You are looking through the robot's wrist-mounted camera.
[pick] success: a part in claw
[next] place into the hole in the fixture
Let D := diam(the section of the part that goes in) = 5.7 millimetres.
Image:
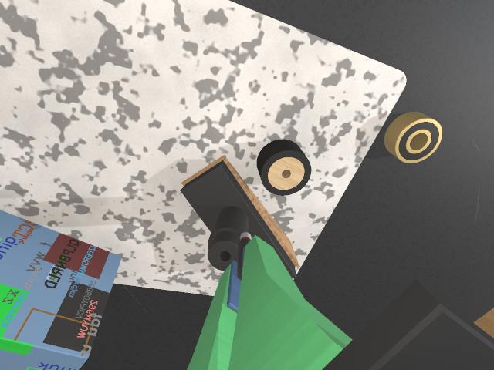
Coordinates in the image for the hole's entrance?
[224, 256]
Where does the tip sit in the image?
[245, 235]
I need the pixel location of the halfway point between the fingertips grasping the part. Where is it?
[247, 259]
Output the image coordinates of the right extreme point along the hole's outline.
[230, 257]
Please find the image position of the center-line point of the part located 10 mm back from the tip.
[245, 244]
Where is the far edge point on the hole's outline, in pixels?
[223, 261]
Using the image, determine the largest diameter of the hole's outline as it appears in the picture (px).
12 px
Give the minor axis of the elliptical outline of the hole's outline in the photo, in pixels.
10 px
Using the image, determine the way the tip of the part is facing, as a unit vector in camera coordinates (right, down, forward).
[0.00, -0.26, 0.97]
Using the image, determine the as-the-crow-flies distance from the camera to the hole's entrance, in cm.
17.0 cm
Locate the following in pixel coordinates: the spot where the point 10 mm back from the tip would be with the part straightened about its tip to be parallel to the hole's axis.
[244, 244]
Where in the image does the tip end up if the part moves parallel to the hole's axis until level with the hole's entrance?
[246, 231]
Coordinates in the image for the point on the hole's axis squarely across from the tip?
[223, 261]
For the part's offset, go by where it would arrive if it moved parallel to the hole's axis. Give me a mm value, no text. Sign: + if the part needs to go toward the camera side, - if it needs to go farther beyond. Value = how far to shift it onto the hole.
-17.3
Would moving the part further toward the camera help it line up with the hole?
No
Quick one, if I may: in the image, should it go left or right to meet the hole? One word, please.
left
